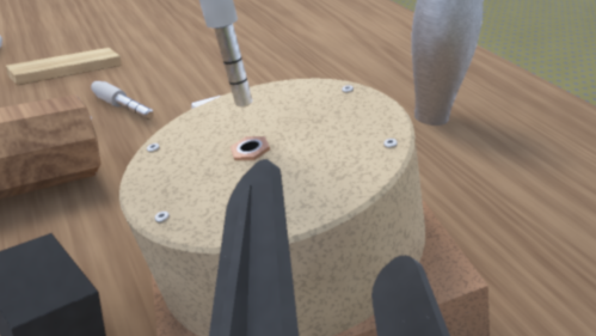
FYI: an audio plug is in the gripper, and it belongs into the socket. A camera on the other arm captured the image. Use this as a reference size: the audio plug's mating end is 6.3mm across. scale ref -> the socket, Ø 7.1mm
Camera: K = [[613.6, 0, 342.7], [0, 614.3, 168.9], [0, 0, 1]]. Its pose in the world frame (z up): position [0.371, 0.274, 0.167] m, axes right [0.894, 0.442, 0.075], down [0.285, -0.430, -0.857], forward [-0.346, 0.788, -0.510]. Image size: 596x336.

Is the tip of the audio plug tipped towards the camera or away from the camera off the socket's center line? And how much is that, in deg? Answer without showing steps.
Towards, 3.6 degrees

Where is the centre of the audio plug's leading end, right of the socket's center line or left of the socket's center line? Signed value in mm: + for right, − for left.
2

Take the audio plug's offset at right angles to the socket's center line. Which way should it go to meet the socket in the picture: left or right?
Left

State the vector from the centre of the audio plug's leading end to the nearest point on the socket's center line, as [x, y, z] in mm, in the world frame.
[5.6, -9.8, -0.7]

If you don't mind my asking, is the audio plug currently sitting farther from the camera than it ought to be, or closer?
farther

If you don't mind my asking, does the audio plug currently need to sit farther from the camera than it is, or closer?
closer

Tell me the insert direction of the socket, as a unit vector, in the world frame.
[0.18, 0.17, -0.97]

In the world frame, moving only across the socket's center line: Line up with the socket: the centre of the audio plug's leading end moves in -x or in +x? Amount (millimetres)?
+x, 6 mm

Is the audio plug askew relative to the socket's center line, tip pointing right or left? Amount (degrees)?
Left, 0.9 degrees

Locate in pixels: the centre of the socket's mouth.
[249, 146]

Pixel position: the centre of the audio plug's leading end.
[244, 104]

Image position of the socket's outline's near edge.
[251, 151]

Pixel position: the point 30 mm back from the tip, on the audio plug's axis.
[222, 22]

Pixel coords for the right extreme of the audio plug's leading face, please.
[250, 103]

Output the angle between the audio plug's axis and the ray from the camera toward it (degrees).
66.8 degrees

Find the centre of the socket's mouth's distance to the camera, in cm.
21.5 cm

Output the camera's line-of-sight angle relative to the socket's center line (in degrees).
59.5 degrees

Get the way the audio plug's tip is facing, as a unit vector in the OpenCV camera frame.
[0.16, 0.84, 0.51]

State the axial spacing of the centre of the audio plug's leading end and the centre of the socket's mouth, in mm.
10 mm

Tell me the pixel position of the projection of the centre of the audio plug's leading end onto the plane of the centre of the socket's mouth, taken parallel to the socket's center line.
[251, 129]
